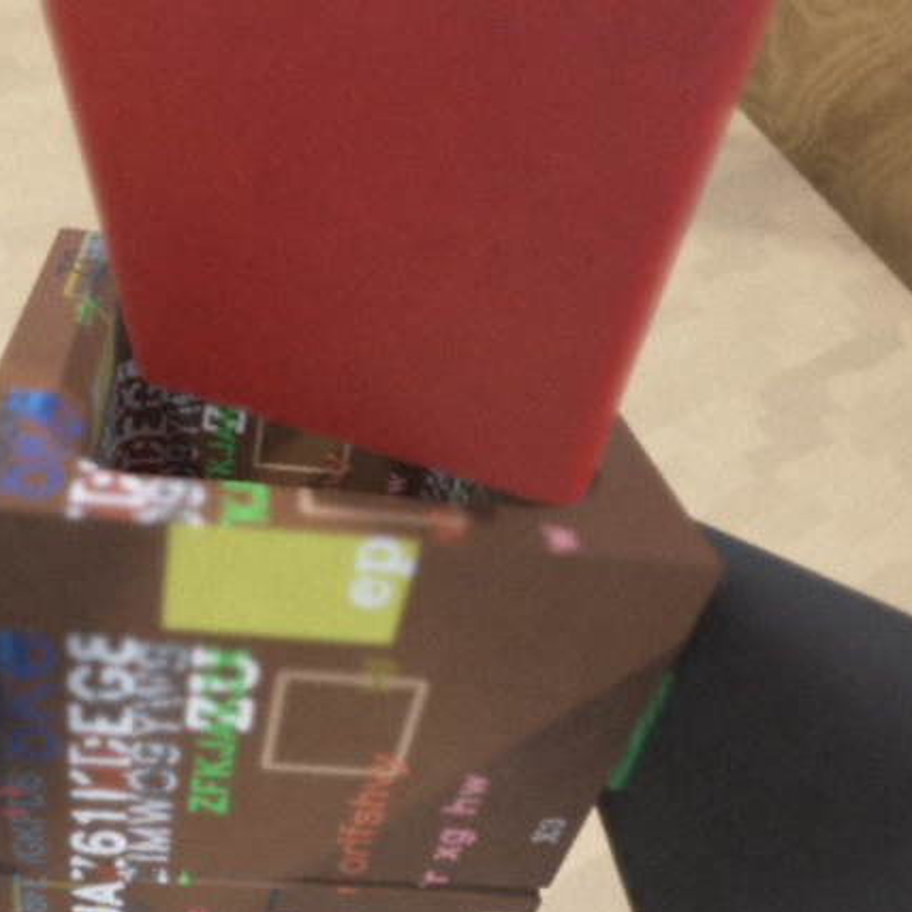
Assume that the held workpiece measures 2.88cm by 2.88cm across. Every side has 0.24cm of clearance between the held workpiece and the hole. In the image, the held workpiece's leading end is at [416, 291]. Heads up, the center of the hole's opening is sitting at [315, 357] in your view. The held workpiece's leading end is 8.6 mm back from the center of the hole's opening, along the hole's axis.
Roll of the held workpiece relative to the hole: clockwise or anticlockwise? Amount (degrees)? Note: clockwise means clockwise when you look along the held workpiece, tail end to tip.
25.4° clockwise
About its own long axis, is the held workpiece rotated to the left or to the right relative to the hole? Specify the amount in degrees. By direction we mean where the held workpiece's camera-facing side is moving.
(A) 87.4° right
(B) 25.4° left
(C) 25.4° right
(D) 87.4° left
B
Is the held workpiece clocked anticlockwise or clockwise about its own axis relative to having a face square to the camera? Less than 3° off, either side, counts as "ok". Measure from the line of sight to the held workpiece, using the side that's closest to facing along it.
Clockwise
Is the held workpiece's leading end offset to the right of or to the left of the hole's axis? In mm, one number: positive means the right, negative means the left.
6
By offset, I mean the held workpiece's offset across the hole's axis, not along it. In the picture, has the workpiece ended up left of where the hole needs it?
No
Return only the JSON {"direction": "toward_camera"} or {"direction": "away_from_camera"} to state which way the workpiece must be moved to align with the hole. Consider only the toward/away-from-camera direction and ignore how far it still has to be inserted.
{"direction": "away_from_camera"}
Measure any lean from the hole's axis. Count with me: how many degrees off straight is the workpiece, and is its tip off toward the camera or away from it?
22.0 degrees, away from the camera.
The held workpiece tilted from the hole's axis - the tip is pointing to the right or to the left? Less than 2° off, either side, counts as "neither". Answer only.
Right
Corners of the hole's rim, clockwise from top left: [122, 258], [477, 295], [586, 495], [69, 451]
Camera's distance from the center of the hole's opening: 7.3 cm
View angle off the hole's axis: 64.9°
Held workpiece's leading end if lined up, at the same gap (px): [333, 250]
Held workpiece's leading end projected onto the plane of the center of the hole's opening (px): [390, 403]
